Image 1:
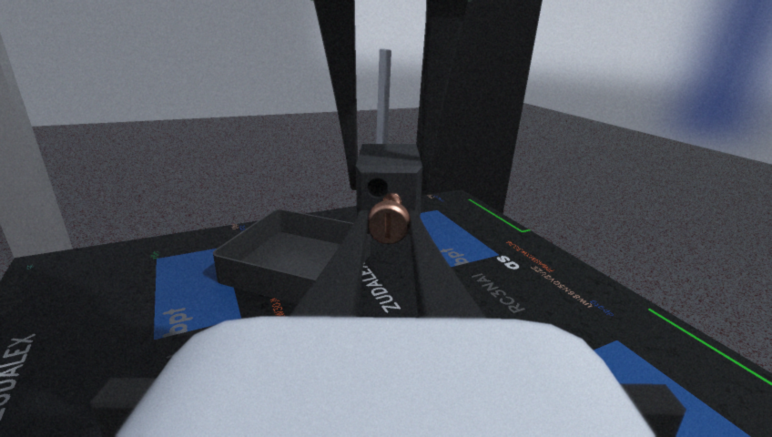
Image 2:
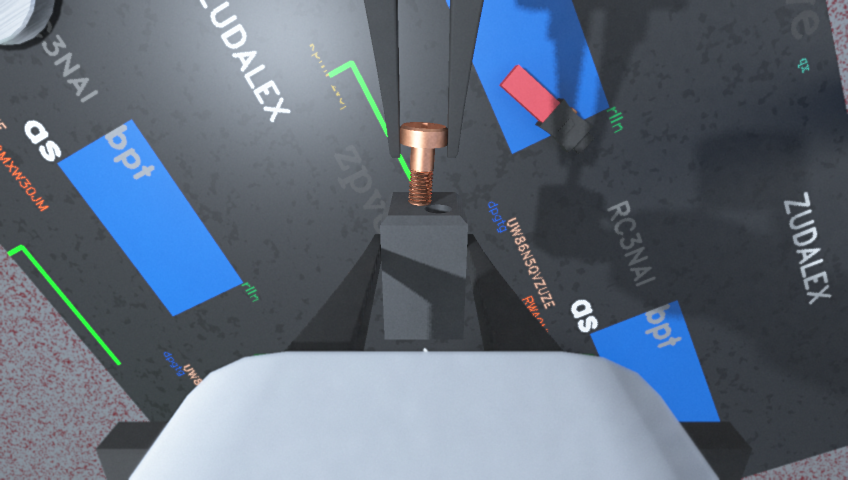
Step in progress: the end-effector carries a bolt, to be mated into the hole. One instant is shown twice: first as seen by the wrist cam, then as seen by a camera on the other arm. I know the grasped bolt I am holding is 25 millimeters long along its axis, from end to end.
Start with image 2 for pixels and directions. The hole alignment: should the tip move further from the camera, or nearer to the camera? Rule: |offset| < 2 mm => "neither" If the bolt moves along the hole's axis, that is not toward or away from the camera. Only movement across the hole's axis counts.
nearer

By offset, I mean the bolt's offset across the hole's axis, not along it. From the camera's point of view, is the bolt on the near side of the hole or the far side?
The far side.

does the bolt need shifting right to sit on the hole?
yes

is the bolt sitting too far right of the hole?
no
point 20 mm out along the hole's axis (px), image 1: (376, 205)
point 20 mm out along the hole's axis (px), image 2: (438, 147)
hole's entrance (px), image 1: (377, 188)
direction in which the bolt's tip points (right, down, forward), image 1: [0.07, -0.38, 0.92]
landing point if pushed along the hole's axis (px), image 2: (419, 203)
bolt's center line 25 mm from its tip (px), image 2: (424, 126)
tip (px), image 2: (419, 202)
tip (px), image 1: (392, 201)
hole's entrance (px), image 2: (438, 208)
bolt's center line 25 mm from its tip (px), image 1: (388, 225)
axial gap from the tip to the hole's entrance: 0 mm
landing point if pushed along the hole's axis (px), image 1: (392, 201)

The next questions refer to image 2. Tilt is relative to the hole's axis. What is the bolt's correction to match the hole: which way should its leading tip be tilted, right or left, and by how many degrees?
Right, 3 degrees

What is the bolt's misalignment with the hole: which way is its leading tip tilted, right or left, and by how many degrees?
Left, 3 degrees
